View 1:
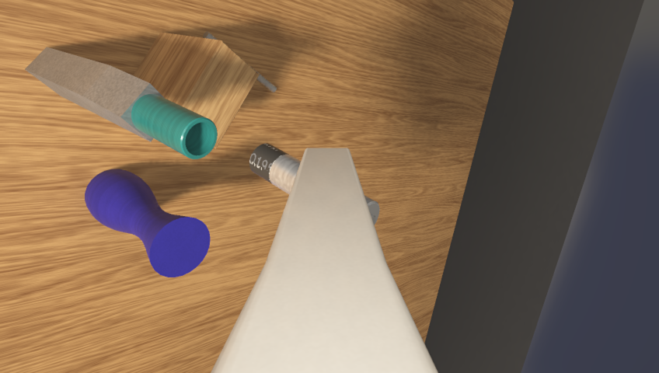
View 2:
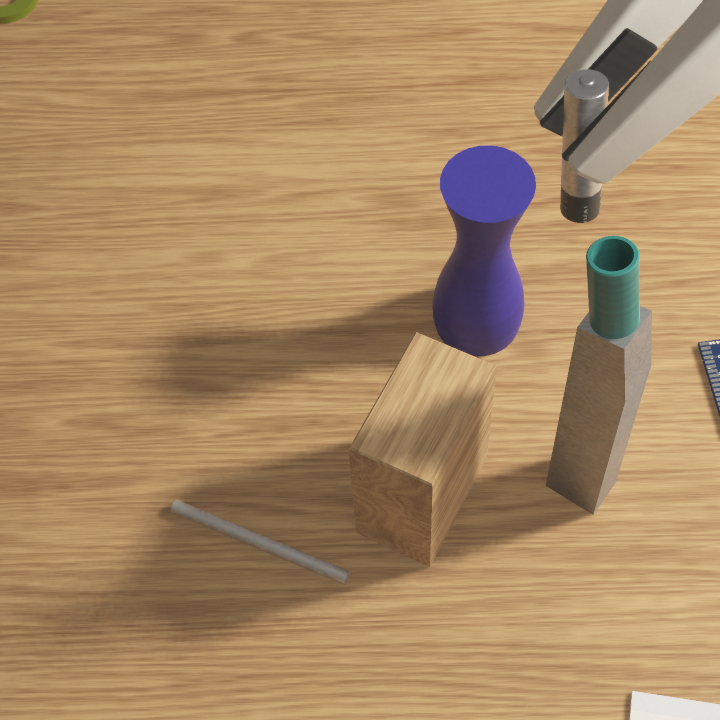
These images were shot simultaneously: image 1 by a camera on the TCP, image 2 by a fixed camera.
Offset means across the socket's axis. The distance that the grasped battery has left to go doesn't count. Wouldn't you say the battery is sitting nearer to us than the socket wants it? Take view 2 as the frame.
Yes

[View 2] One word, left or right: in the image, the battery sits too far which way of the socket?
left

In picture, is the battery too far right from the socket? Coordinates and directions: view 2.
No

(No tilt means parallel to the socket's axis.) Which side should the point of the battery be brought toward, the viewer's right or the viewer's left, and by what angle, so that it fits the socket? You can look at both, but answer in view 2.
The viewer's right, 4°

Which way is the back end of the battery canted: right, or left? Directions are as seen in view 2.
It's canted right.

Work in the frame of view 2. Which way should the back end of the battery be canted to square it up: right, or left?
It should be canted left.

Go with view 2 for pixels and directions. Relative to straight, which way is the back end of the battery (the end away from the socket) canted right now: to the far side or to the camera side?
Far side

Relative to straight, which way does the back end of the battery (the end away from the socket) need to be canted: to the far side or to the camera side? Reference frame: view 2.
Camera side
